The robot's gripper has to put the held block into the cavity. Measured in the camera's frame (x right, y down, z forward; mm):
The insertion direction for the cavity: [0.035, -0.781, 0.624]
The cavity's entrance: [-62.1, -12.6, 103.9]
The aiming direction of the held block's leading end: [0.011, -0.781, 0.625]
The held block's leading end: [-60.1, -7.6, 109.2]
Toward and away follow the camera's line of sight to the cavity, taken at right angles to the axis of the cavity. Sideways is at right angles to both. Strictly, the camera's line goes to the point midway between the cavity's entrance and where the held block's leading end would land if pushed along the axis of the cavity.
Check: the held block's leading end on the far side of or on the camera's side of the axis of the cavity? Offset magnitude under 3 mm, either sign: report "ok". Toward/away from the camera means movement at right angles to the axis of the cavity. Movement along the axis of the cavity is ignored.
Far side
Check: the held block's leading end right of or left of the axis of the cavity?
Right
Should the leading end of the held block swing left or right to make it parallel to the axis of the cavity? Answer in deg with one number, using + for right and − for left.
1
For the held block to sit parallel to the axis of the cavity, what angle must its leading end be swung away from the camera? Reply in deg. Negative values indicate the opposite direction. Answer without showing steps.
-1
